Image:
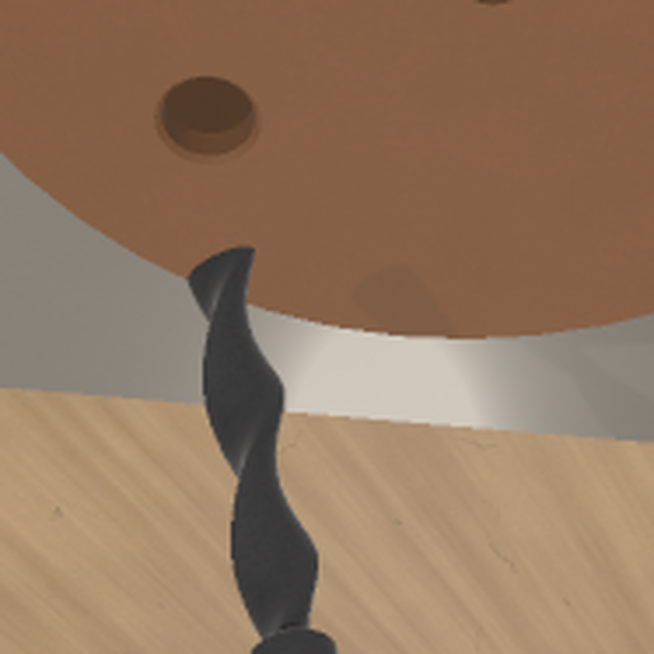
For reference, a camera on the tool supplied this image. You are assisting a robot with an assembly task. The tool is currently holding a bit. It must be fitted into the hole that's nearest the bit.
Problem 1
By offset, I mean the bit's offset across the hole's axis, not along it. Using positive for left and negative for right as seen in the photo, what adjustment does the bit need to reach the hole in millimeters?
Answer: +1.8 mm
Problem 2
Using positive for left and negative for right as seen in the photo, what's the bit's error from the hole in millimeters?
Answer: -1.8 mm
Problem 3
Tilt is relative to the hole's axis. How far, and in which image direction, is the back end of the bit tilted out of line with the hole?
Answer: 9° to the right
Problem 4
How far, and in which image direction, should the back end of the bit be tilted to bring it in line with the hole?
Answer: 9° to the left
